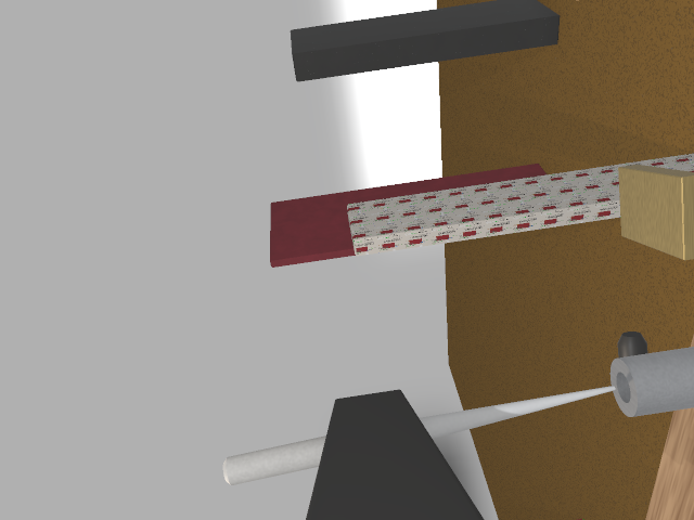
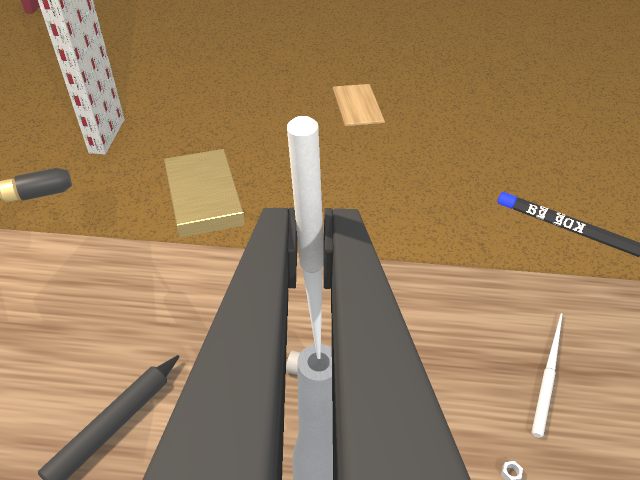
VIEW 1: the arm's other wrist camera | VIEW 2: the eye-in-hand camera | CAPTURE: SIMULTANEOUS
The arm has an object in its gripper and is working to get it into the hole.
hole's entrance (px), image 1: x=623, y=387
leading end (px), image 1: x=614, y=387
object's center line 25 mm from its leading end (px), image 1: x=510, y=410
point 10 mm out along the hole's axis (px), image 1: x=581, y=393
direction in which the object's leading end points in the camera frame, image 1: [0.98, -0.21, 0.01]
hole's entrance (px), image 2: x=318, y=361
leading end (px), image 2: x=318, y=357
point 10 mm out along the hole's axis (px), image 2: x=319, y=344
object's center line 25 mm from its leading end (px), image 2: x=315, y=313
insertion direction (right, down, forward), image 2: [-0.02, 0.69, 0.72]
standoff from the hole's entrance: 2.0 mm
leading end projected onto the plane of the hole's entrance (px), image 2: x=318, y=361
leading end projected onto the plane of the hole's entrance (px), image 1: x=622, y=386

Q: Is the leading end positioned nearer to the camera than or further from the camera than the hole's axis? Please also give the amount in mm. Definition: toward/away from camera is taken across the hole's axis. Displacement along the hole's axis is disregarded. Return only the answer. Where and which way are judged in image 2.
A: 0.3 mm further

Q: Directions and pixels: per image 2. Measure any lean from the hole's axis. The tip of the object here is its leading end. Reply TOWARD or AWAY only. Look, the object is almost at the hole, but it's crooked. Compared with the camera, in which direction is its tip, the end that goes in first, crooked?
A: AWAY

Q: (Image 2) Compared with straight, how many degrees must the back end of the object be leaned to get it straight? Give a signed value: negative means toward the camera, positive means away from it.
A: +2°

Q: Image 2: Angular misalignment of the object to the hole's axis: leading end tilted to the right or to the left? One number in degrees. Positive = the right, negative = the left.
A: +3
